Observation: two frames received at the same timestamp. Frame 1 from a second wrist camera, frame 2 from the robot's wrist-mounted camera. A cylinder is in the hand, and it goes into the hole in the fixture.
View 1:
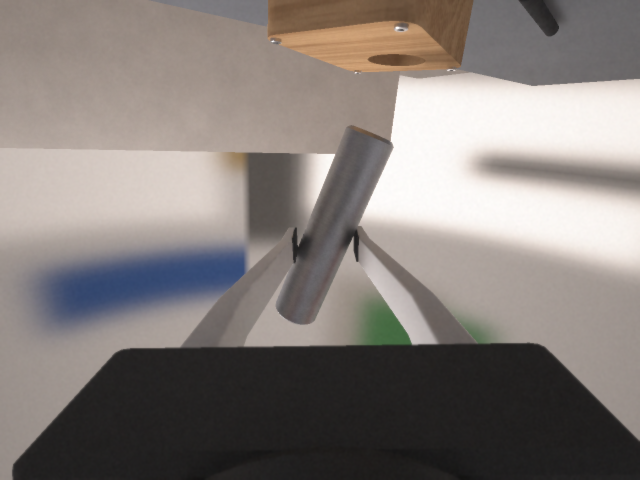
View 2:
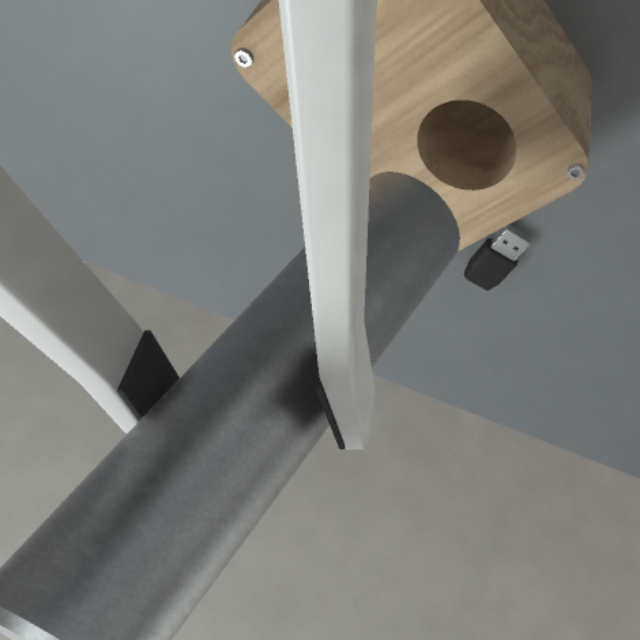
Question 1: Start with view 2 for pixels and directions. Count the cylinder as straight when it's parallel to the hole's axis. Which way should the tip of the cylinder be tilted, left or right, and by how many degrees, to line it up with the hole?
Left, 17.1 degrees
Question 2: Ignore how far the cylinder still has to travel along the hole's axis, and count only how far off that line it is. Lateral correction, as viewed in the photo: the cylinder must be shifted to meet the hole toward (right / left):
Right
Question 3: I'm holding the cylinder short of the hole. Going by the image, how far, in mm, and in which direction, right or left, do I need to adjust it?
9.2 mm, right
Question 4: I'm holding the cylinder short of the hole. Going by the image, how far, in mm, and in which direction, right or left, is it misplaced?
9.2 mm, left
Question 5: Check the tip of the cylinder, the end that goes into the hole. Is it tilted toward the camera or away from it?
Toward the camera
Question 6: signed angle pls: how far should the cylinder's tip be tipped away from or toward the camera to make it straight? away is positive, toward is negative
+5.6°
